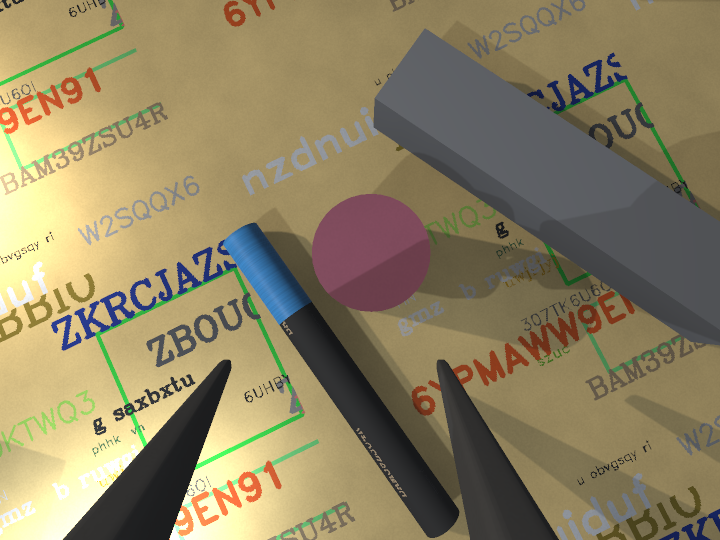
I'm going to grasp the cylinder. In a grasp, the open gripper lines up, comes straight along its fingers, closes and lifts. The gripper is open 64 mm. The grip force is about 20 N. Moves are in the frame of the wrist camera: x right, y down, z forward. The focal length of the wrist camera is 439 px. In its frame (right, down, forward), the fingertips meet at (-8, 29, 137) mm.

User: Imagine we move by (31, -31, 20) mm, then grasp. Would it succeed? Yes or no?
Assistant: No
